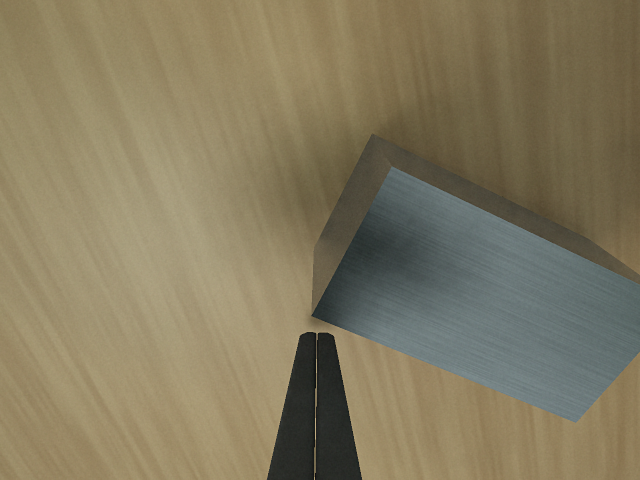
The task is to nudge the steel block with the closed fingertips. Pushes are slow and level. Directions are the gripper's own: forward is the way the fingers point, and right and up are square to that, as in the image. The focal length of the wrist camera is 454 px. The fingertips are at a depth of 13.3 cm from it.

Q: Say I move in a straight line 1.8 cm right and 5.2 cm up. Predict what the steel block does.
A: It slides, and turns clockwise by about 45° (seen from above).

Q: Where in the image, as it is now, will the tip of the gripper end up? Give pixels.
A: (391, 162)

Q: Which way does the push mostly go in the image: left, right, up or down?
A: up

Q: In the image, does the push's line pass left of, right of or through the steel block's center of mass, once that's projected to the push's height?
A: Left of it
